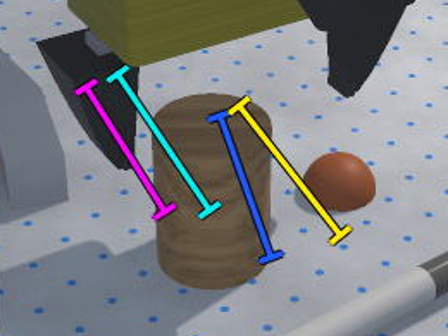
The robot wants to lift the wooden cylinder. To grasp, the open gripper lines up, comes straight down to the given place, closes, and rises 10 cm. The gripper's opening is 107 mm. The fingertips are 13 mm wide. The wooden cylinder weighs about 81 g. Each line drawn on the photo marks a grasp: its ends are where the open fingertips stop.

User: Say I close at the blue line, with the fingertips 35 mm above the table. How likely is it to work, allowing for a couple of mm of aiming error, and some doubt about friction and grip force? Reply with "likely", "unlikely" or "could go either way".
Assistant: likely
